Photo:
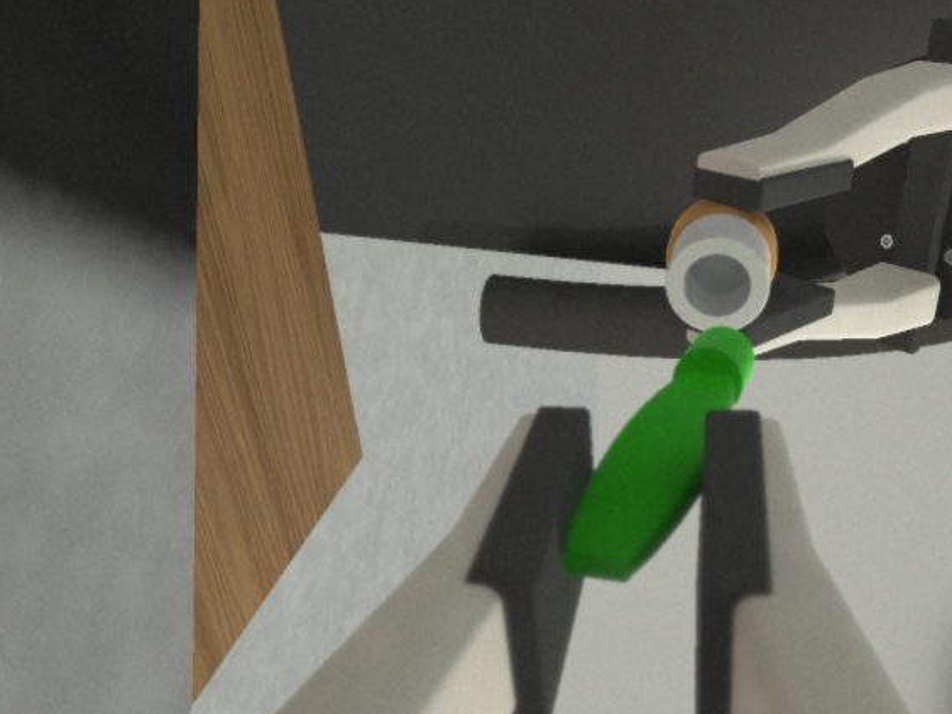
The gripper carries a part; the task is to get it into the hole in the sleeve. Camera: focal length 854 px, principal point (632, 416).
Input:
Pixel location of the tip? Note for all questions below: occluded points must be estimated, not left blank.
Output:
(722, 357)
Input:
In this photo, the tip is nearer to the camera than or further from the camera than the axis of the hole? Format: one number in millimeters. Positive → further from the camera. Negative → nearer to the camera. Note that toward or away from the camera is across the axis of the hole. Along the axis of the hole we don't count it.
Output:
+5.1
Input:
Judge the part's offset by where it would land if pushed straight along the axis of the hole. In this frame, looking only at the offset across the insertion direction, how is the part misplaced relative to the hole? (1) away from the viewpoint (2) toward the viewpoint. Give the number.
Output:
1
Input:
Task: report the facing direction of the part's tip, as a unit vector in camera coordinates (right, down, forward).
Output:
[0.26, -0.34, 0.90]
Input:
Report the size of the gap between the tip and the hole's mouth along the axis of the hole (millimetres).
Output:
23.7 mm
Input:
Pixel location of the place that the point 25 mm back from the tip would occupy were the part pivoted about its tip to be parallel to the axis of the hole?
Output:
(714, 422)
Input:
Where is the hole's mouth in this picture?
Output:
(716, 286)
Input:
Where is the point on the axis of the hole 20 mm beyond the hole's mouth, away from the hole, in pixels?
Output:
(710, 325)
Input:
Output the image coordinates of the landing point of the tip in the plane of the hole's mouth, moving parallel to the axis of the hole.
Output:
(728, 308)
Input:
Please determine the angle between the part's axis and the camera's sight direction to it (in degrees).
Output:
19.1°
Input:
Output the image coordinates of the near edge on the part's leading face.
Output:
(727, 327)
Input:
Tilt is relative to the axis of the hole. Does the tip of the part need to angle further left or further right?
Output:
Further left
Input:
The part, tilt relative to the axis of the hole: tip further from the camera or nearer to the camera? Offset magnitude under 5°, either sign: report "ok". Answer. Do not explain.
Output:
Further
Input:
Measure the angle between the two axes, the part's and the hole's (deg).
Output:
13.1°
